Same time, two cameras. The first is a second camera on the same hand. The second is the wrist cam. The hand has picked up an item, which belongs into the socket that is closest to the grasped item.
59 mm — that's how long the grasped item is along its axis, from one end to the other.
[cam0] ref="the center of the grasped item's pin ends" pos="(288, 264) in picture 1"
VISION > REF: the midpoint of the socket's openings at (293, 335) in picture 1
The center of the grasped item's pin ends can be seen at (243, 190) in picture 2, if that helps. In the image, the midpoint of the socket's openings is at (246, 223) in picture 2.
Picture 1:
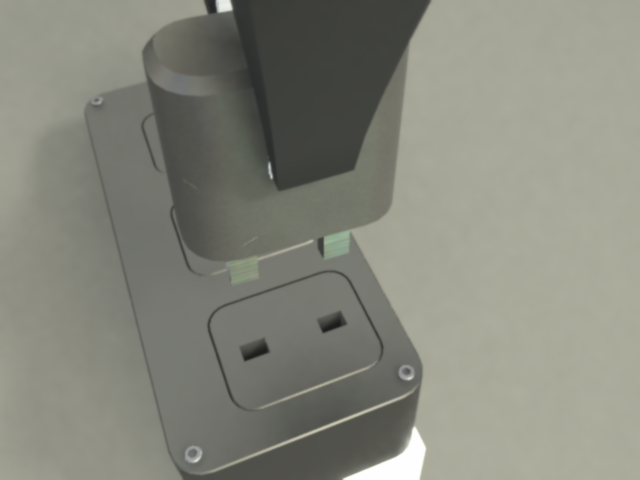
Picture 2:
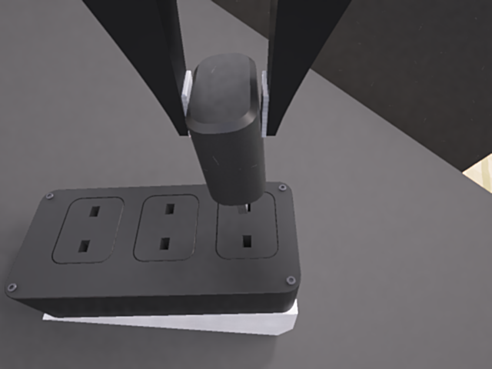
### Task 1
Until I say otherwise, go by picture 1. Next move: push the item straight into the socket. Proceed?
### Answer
Not yet. Swing the item's back end 3° left and 5° toward the camera, pivoting on its tip. Move the item 1 mm left. Then slide it straight in.

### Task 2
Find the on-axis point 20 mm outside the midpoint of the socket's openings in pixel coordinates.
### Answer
(287, 293)

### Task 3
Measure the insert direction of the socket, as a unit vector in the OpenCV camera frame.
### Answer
[0.04, 0.63, 0.78]

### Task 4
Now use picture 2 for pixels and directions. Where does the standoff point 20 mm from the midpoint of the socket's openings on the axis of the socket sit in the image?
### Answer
(244, 204)

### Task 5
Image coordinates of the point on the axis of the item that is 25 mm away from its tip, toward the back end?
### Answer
(235, 153)

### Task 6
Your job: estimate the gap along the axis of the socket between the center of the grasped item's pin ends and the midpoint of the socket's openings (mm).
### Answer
31

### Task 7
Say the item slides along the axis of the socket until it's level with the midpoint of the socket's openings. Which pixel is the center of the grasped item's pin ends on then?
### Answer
(246, 221)

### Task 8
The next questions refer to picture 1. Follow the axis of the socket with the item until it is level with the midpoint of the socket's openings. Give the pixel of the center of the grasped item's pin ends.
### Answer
(298, 333)
